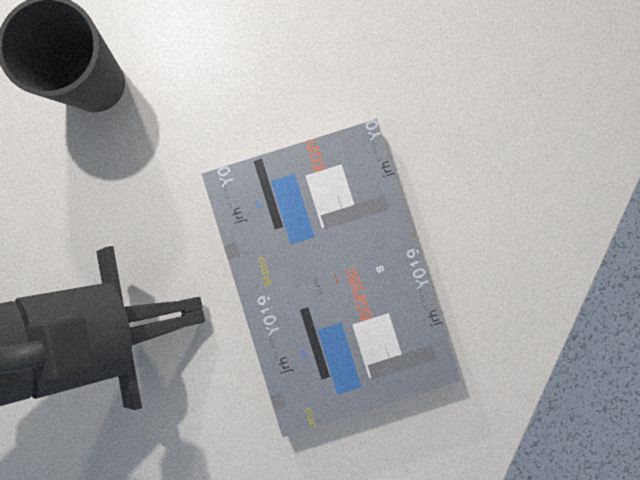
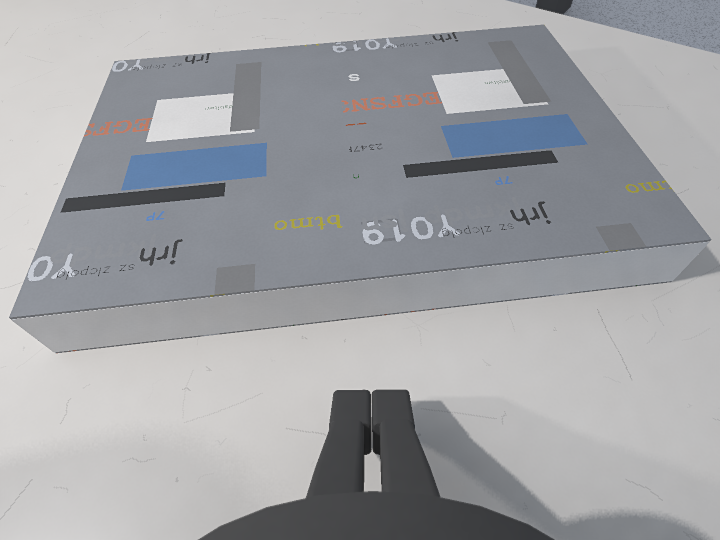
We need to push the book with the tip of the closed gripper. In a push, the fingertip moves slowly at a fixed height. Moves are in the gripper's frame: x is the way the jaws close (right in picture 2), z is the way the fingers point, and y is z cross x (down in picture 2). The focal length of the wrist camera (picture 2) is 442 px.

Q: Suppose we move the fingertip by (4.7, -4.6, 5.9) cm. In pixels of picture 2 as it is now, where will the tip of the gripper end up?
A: (493, 206)

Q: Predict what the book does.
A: It slides, and turns counterclockwise by about 20° (seen from above).

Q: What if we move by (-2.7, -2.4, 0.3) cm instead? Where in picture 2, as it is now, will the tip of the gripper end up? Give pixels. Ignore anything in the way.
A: (269, 321)

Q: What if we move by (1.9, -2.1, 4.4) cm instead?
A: (421, 282)

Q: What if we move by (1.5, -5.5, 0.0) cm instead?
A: (431, 203)

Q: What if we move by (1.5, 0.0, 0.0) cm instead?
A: (425, 403)
